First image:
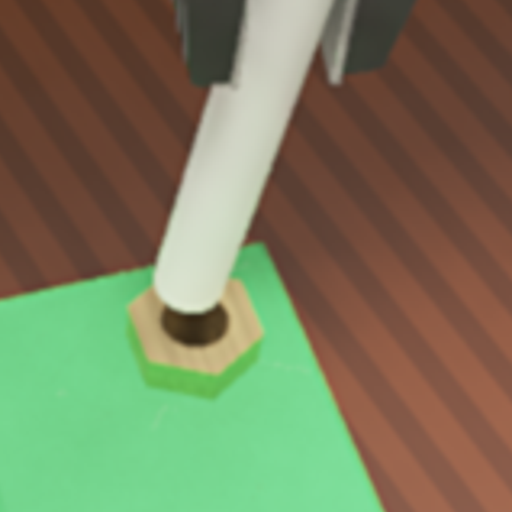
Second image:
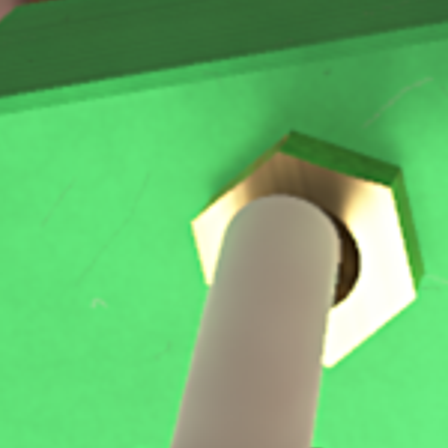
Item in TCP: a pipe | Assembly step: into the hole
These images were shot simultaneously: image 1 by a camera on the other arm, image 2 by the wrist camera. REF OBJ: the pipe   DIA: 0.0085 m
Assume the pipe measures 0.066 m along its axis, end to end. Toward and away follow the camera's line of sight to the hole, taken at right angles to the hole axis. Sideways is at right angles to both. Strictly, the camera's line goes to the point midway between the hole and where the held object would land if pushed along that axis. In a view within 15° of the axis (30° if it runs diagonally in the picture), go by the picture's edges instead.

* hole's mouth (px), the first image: (195,320)
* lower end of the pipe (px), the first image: (188,281)
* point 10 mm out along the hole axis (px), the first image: (202,264)
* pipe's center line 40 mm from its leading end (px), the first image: (271,43)
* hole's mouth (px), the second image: (304,260)
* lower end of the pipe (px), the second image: (279,249)
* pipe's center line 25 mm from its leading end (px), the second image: (246,423)
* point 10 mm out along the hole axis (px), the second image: (276,310)
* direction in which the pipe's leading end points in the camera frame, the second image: [-0.12, -0.35, 0.93]
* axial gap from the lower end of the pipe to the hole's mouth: 4.3 mm
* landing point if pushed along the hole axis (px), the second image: (291,228)
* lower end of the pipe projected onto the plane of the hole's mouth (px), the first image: (186,305)
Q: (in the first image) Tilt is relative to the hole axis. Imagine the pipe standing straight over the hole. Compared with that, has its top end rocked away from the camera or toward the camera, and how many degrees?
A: Toward the camera, 4.3 degrees.
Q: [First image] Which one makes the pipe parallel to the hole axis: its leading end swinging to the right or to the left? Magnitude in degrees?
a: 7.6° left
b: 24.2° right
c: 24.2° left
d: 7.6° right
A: d
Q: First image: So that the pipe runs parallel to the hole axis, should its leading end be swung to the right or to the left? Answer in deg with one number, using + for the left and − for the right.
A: -7.6
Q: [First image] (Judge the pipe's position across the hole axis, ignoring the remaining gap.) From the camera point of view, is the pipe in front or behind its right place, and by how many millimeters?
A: Behind, 2.2 mm
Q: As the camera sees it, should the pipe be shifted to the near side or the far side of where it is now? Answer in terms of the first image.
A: the near side
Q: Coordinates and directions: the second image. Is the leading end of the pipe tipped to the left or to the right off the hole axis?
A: left
